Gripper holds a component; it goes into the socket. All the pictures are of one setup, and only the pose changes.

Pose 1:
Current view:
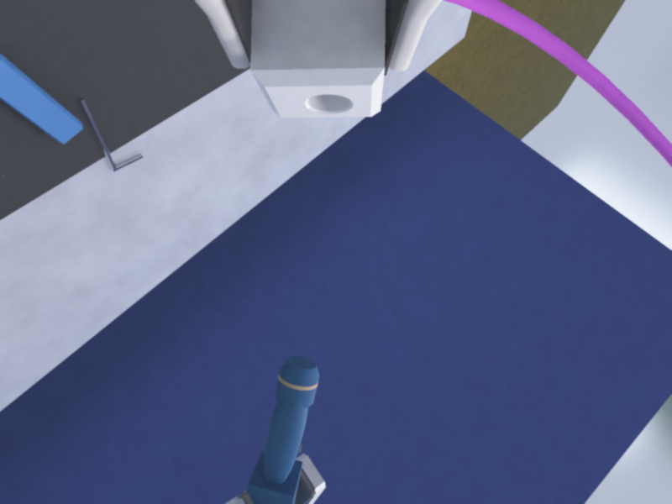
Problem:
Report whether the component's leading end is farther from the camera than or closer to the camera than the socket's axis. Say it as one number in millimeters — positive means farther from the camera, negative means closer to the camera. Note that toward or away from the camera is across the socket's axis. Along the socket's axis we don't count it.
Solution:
8.0
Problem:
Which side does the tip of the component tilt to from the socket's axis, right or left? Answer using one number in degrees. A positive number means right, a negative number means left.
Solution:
11
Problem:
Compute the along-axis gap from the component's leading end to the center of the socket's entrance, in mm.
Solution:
52.8 mm

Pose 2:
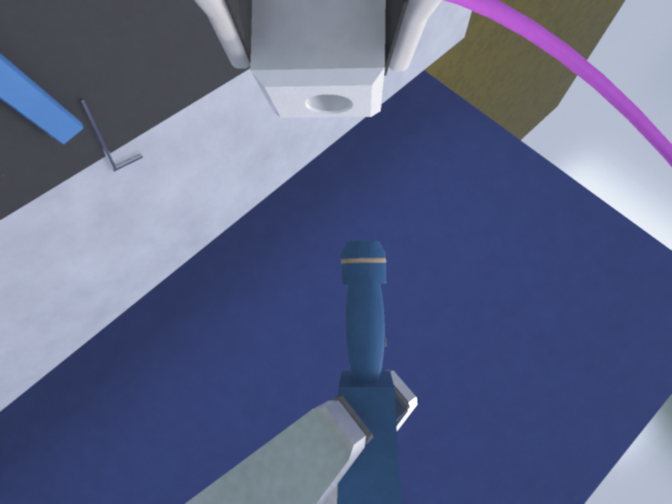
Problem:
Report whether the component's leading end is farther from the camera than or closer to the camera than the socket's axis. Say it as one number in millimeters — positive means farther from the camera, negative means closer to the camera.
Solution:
-1.3
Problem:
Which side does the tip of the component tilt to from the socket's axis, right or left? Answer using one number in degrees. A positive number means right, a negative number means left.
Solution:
-2
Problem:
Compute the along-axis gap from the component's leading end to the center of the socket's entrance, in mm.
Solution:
27.5 mm

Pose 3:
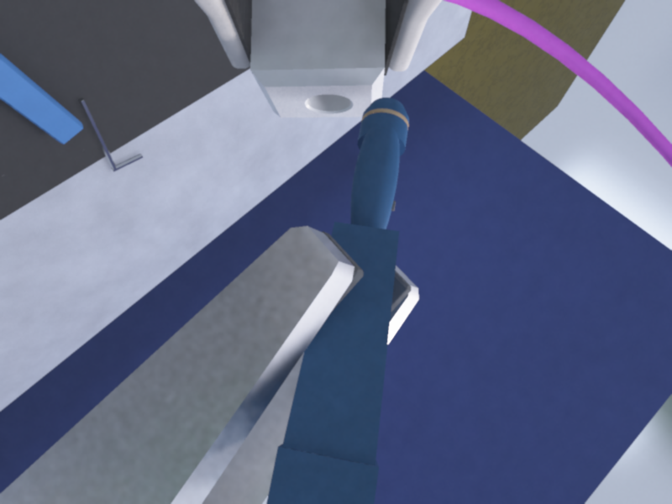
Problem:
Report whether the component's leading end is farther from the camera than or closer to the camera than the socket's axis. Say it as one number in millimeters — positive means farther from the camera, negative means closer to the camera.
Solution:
-5.7
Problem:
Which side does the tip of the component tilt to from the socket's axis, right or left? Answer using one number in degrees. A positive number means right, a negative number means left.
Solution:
8
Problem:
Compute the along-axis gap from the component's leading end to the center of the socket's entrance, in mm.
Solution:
3.2 mm

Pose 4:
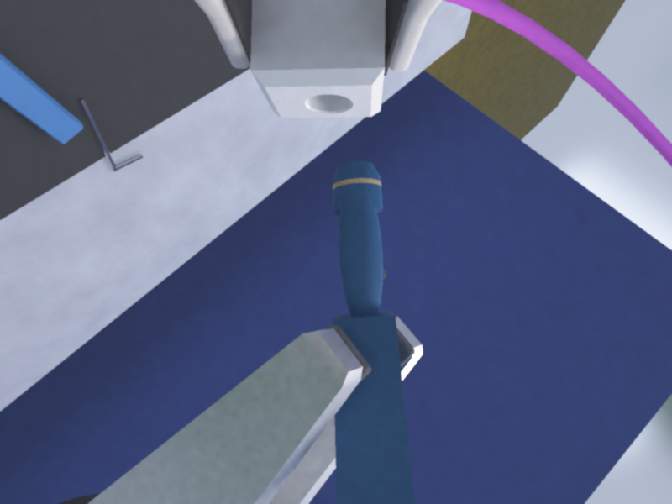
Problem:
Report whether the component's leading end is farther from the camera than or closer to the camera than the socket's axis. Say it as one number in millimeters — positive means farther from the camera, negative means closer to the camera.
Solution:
-8.6
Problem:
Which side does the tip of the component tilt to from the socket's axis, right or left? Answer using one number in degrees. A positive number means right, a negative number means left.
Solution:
-4
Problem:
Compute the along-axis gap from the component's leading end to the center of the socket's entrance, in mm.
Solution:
14.7 mm

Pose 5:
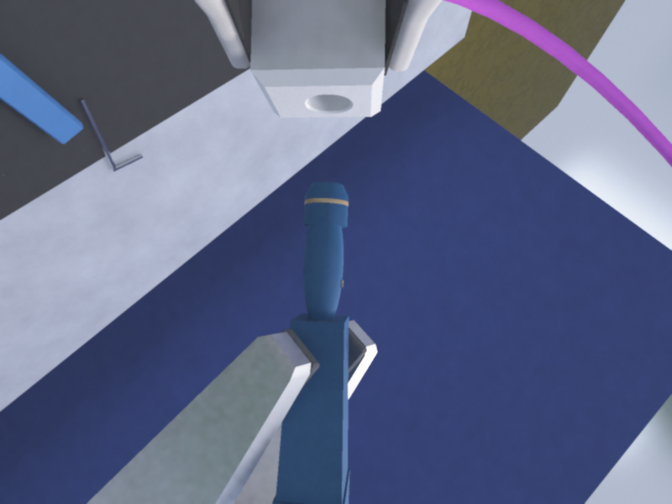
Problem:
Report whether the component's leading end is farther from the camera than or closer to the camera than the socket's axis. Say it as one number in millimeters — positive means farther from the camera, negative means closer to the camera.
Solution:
-0.1
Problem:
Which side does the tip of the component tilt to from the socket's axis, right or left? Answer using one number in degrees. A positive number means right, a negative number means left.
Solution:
1
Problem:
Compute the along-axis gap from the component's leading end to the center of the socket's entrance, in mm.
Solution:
16.3 mm

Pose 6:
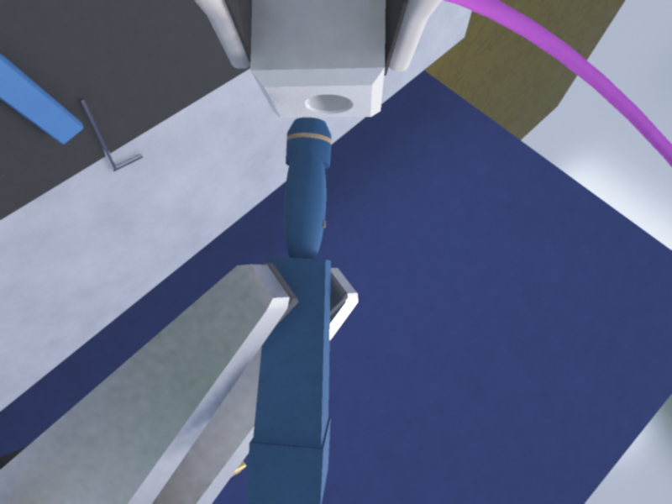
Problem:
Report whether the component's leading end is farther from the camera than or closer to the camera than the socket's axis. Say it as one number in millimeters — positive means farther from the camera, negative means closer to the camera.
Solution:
-2.8
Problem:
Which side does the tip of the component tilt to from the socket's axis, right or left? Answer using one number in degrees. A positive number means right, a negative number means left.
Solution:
2
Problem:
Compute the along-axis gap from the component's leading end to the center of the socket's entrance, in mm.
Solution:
4.8 mm

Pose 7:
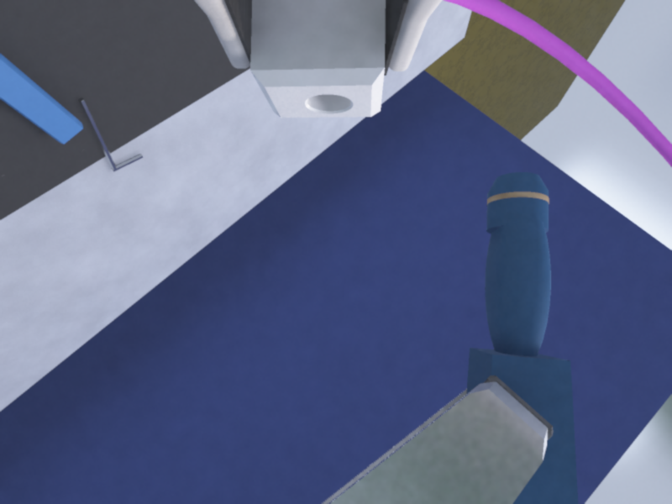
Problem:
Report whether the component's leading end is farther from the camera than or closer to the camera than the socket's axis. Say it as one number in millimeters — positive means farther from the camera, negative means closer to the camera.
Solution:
-13.3
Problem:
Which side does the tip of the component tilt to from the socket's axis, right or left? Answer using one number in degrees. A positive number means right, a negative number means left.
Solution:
2
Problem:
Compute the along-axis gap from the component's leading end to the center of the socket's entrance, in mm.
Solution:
18.8 mm

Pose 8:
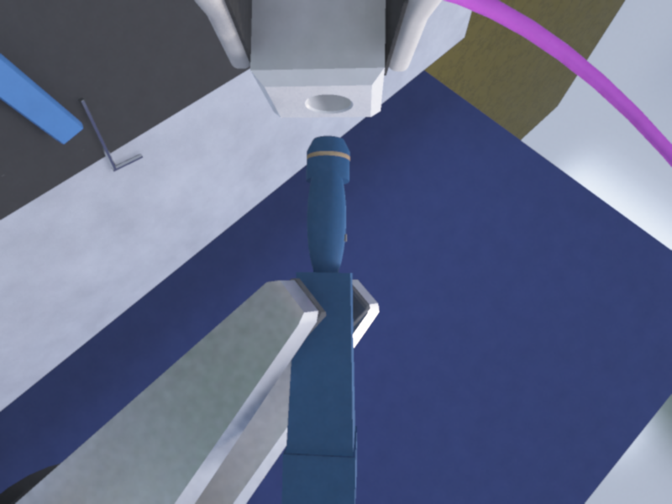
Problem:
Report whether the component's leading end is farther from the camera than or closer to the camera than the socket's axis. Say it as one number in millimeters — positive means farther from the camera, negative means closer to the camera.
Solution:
0.0
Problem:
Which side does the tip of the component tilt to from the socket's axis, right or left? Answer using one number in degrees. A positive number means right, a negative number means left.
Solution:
0
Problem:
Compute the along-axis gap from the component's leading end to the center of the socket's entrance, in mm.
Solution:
7.3 mm
